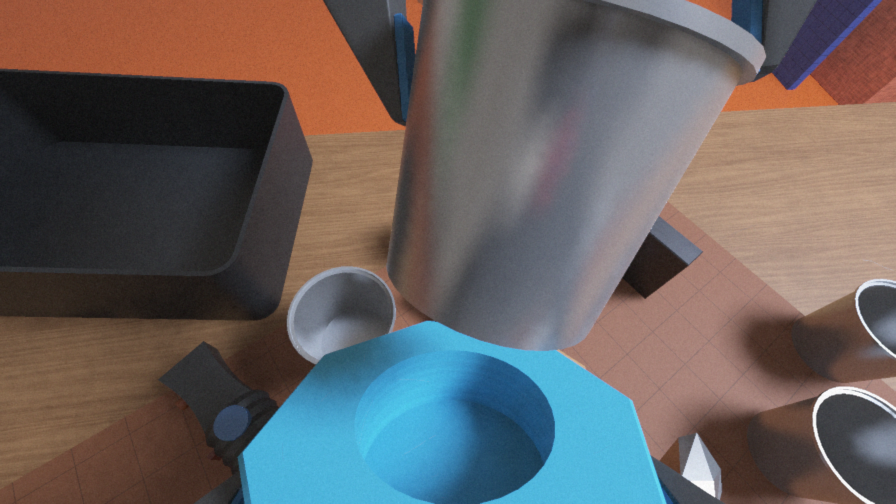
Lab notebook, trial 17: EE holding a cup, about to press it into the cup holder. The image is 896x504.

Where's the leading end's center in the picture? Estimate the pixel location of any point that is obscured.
[488, 282]
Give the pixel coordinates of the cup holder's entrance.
[454, 409]
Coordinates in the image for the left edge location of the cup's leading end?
[389, 255]
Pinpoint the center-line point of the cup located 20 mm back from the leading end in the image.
[520, 189]
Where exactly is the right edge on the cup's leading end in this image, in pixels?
[587, 308]
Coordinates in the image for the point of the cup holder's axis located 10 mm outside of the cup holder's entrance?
[455, 375]
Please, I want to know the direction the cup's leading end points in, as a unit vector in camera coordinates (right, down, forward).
[-0.25, 0.89, 0.38]
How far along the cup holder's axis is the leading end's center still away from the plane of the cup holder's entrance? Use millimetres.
34.0 mm
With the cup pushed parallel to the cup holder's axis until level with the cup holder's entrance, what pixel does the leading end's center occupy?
[482, 411]
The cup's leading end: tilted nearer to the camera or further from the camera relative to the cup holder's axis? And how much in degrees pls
1° further
